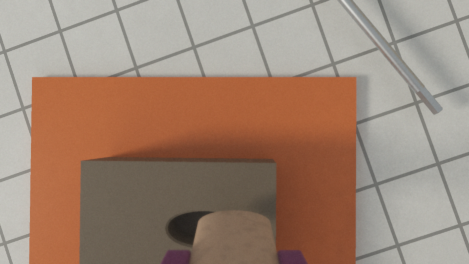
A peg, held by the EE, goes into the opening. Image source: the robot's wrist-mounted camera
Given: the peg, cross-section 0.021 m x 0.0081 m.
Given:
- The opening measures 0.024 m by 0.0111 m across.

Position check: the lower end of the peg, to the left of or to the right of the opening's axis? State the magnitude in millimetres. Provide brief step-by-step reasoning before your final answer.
Tip at (234, 223), opening at (204, 229)
Gap along the axis ≈ 8.8 mm
Pushed straight in, it lands at (235, 216)
Its miss has a component of 30.8 px right
Scale that way ≈ 3.19 px/mm
Offset = 30.8 / 3.19 = 9.7 mm
=> right, 9.7 mm

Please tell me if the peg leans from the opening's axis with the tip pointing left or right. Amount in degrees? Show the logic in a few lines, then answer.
Tip at (234, 223)
10 mm back along its center line: (234, 240)
If it were straight, that would be at (232, 232)
The difference has a component of 2.0 px right
At about 3.82 px/mm, that's 2.0 / 3.82 = 0.5 mm
Its back end leans asin(0.5 / 10) = 3° that way, so its tip points left
=> left, 3°

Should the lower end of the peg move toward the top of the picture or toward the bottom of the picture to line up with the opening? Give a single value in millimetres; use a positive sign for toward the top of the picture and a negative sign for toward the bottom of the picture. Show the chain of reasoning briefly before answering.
Tip at (234, 223), opening at (204, 229)
Gap along the axis ≈ 8.8 mm
Pushed straight in, it lands at (235, 216)
Its miss has a component of 12.7 px toward the top of the picture
Scale that way ≈ 3.21 px/mm
Offset = 12.7 / 3.21 = 4.0 mm
=> -4.0

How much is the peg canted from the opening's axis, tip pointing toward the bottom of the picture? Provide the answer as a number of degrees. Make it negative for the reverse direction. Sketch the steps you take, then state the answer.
Tip at (234, 223)
10 mm back along its center line: (234, 240)
If it were straight, that would be at (232, 232)
The difference has a component of 8.2 px toward the bottom of the picture
At about 3.84 px/mm, that's 8.2 / 3.84 = 2.1 mm
Its back end leans asin(2.1 / 10) = 12° that way, so its tip points toward the top of the picture
=> -12
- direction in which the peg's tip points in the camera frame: [0.00, -0.20, 0.98]
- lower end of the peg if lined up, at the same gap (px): (200, 236)
